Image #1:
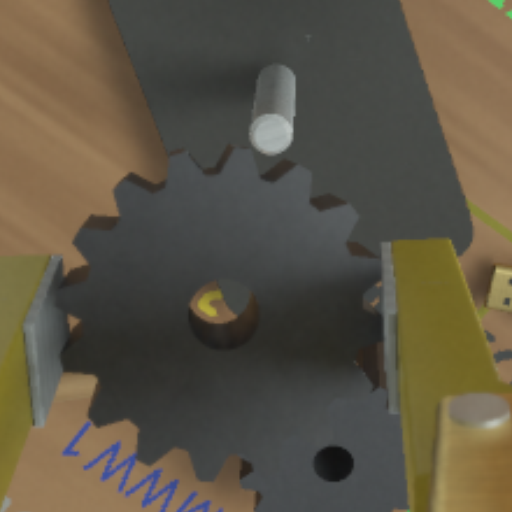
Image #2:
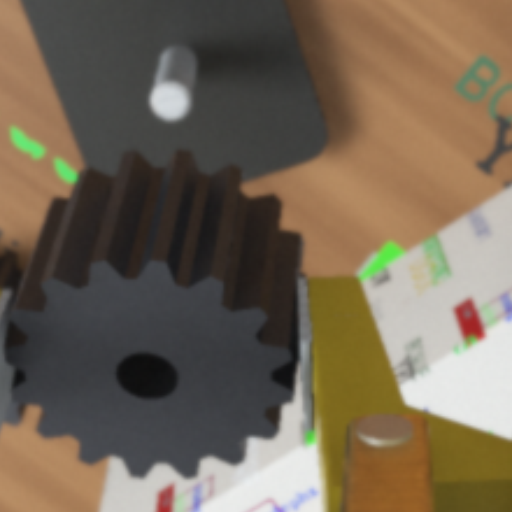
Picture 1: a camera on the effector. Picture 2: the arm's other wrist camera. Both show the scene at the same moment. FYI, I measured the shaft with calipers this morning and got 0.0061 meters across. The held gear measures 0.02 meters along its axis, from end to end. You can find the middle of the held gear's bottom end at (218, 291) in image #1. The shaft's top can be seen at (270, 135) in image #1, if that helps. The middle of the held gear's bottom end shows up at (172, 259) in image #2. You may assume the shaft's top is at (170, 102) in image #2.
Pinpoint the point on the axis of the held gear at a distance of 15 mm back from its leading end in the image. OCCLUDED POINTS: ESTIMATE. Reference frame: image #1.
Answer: (222, 308)
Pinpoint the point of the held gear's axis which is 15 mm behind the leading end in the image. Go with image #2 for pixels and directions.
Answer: (153, 346)
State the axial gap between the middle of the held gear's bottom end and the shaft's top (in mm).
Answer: 60.7 mm
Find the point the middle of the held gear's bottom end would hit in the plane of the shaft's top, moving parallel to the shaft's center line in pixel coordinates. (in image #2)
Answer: (192, 118)
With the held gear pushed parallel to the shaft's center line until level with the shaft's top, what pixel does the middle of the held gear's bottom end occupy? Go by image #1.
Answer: (246, 118)
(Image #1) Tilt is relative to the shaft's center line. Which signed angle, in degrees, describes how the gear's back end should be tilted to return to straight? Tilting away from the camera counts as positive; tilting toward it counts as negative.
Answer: +18°
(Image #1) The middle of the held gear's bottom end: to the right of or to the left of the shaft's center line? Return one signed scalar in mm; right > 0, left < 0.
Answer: -3.7
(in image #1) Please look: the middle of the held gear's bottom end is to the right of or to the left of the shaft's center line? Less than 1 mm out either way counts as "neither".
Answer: Left
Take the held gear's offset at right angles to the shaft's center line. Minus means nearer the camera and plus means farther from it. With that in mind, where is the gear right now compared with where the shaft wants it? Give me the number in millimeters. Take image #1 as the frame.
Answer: -2.1 mm
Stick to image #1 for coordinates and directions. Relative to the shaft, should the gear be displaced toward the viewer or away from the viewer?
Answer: Away from the viewer
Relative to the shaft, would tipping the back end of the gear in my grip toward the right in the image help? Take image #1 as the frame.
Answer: No
